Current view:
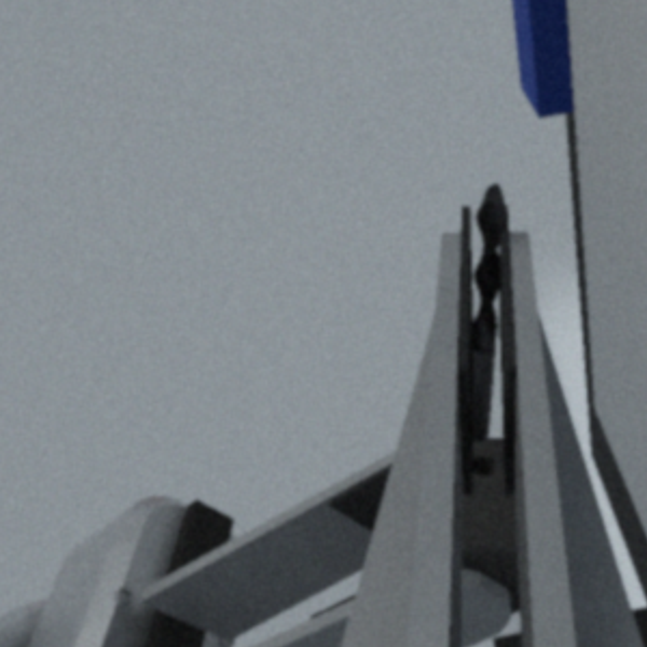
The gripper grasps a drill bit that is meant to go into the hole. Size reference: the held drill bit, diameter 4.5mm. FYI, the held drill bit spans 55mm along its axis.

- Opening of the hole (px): (483, 465)
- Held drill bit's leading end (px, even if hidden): (477, 433)
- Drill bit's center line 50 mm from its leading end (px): (490, 220)
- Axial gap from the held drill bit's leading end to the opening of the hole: 6.1 mm
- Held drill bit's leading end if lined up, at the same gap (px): (482, 445)
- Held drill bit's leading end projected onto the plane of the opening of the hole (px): (478, 454)

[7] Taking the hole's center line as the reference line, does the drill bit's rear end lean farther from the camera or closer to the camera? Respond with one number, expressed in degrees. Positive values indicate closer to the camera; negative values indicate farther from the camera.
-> 1.6

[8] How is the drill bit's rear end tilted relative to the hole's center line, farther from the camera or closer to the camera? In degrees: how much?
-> Closer, 1.6°

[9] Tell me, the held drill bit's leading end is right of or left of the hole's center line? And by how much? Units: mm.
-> Left, 0.9 mm

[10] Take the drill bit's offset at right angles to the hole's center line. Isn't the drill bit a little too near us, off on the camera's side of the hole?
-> No

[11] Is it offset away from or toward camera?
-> Away

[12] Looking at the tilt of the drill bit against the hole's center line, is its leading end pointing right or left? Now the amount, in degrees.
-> Left, 3.2°
